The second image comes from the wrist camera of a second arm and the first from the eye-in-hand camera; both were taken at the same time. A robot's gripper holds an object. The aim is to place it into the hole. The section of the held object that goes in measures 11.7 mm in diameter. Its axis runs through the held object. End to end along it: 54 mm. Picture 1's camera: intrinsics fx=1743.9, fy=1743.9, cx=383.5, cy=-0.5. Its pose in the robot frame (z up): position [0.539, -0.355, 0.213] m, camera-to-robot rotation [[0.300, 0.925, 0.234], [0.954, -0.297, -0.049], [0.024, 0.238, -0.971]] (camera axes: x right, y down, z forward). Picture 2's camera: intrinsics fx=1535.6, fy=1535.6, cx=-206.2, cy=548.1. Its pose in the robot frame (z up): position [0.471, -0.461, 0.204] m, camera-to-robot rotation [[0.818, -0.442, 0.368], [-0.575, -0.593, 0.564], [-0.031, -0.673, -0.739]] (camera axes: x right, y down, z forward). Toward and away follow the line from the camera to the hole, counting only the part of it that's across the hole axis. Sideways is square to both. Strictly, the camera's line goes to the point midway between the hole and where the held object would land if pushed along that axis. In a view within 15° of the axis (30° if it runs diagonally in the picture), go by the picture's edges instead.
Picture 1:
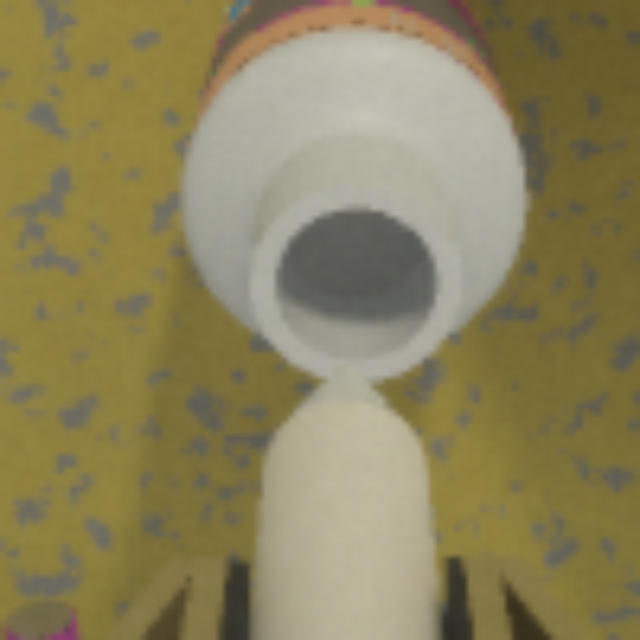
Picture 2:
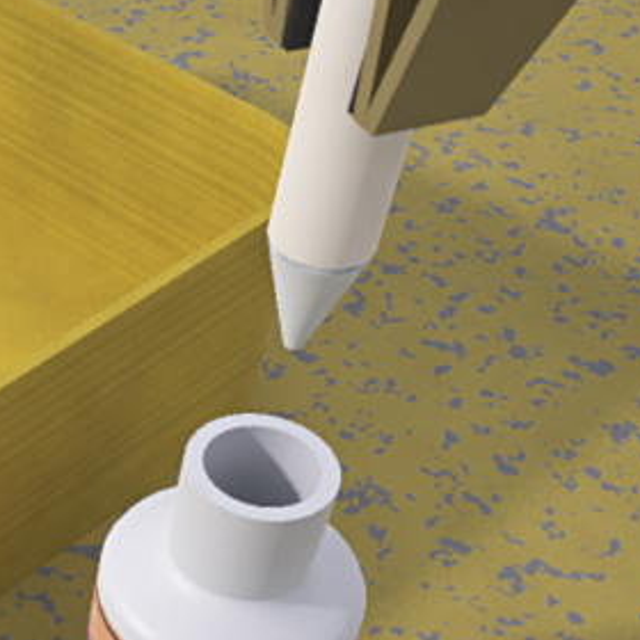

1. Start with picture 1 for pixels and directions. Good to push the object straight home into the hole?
Yes. It's lined up and straight, so guide it straight in.

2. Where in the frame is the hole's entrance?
[356, 285]

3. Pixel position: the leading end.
[344, 378]

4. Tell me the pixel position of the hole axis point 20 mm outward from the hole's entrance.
[358, 378]

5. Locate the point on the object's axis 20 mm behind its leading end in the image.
[345, 502]

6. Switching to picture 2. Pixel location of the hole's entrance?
[262, 465]

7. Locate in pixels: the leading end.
[293, 343]

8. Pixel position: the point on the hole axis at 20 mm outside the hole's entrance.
[293, 351]

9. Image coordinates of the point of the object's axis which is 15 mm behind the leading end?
[320, 243]

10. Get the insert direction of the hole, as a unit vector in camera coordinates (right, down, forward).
[0.03, 0.67, 0.74]

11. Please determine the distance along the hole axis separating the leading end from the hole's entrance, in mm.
23

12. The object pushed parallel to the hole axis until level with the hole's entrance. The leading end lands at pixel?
[257, 473]

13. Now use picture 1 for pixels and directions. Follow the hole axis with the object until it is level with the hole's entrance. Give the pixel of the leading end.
[344, 273]

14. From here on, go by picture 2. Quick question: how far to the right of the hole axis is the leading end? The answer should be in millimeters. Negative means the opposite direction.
0
